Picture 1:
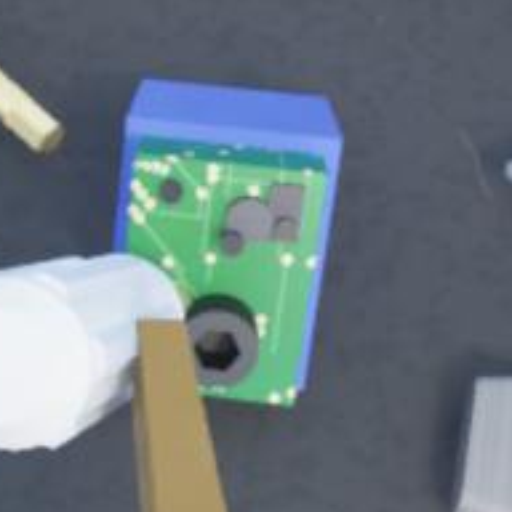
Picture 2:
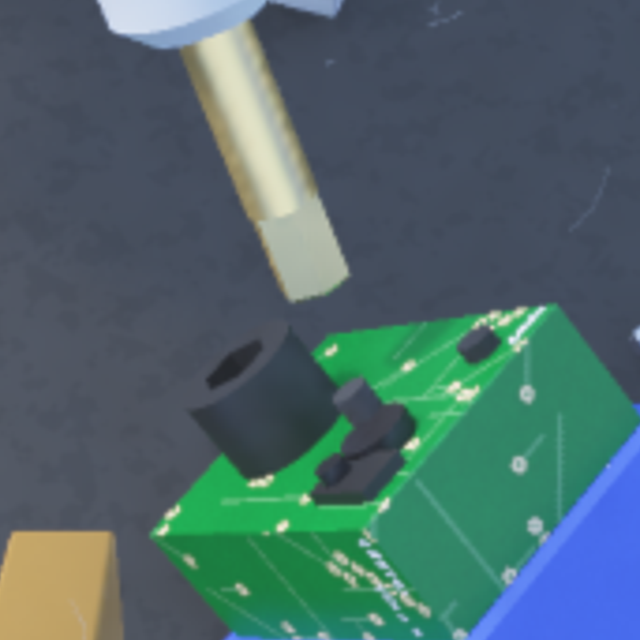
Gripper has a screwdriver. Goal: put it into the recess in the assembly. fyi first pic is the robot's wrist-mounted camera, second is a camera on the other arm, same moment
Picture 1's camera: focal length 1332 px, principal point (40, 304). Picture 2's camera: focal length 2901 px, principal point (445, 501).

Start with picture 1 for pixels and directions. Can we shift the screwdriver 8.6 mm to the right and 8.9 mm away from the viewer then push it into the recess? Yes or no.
No. Swing the screwdriver's rear end 11° to the right and 12° away from the viewer, pivoting on its tip. Turn it 4° clockwise, as seen from its rear end. Then make that move, and slide it straight in.
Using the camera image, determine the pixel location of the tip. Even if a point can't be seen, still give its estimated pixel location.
(169, 300)
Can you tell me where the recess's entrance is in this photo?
(216, 350)
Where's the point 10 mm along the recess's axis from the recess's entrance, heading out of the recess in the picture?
(216, 372)
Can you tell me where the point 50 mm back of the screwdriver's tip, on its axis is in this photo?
(88, 332)
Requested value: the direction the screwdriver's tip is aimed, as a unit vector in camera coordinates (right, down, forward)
[0.30, -0.09, 0.95]
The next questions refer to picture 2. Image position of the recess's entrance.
(234, 364)
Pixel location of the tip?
(316, 286)
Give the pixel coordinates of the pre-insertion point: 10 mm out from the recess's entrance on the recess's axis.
(176, 293)
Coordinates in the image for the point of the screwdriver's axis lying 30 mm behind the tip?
(210, 25)
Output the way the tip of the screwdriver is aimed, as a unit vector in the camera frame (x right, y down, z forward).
[0.33, 0.83, 0.45]
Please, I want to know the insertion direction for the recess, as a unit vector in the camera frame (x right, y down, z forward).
[0.58, 0.72, 0.38]
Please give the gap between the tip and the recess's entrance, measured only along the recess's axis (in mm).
2.2 mm
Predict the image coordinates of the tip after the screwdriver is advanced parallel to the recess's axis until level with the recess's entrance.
(329, 301)
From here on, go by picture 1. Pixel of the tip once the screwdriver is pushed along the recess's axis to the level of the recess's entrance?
(169, 296)
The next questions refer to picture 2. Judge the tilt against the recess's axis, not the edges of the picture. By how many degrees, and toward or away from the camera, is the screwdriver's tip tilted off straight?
6 degrees, away from the camera.
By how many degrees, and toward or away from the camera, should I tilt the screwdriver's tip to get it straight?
6 degrees, toward the camera.
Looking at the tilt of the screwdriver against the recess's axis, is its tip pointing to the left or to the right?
left
